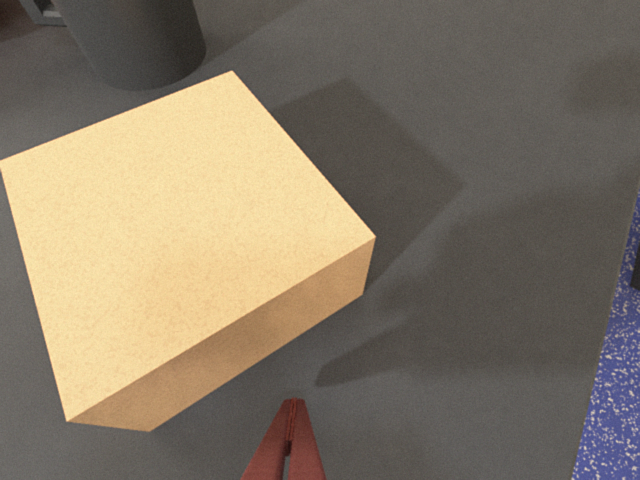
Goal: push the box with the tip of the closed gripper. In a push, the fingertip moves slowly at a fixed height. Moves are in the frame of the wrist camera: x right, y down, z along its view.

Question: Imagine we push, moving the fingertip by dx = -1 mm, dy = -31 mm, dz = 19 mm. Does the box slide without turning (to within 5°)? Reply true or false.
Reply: false
